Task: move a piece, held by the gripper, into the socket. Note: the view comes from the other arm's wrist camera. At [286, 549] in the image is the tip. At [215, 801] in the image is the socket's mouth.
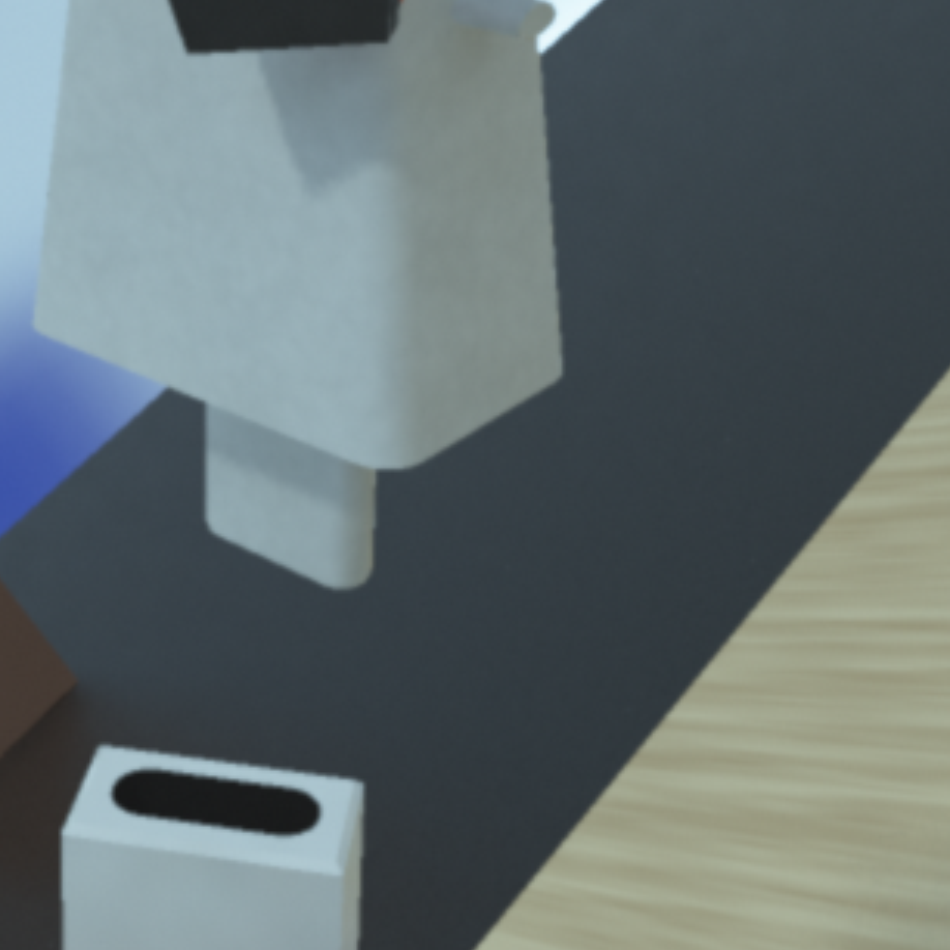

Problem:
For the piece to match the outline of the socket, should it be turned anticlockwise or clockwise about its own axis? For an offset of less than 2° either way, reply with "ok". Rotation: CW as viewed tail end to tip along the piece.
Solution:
Anticlockwise

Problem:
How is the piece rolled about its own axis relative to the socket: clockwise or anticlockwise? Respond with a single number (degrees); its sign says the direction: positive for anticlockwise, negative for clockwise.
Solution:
-29.8

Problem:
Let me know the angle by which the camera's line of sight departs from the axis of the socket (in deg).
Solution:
52.2°

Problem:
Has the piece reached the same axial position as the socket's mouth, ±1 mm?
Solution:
No

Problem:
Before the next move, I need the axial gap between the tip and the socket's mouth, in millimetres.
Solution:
13.8 mm

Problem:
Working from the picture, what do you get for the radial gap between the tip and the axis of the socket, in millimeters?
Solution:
3.1 mm
